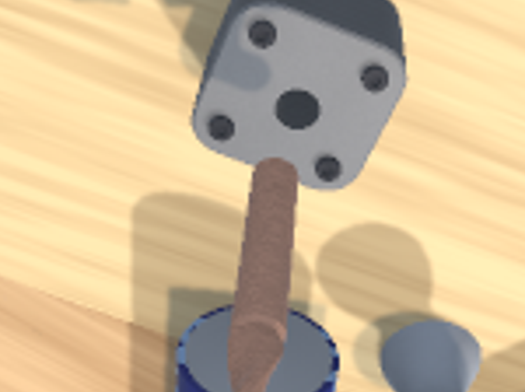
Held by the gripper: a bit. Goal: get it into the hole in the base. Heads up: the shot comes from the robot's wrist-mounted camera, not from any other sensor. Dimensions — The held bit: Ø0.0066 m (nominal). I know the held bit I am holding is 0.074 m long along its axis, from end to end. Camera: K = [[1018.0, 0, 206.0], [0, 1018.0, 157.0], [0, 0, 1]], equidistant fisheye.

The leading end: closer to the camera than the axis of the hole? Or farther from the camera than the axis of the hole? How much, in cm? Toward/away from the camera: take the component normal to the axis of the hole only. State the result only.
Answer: 0.27 cm closer
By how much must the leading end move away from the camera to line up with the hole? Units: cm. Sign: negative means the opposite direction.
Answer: 0.27
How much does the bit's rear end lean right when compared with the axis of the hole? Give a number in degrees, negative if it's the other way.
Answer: 0
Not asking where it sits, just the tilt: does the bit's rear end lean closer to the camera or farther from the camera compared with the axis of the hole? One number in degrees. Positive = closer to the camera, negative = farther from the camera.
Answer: -2
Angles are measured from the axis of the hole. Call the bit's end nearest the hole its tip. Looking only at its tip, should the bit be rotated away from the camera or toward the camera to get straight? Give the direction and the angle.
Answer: Away from the camera, 2°
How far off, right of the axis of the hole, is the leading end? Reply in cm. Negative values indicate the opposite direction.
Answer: -0.23
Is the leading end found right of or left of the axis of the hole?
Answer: Left
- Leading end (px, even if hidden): (275, 174)
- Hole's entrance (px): (297, 109)
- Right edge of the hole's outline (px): (320, 112)
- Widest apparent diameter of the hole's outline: 46 px
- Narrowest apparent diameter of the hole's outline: 40 px
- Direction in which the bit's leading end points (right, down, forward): [0.12, -0.55, 0.82]
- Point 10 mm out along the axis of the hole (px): (294, 141)
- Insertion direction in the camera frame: [0.12, -0.53, 0.84]
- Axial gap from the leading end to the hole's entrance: 2.43 cm
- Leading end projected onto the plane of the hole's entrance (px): (284, 93)
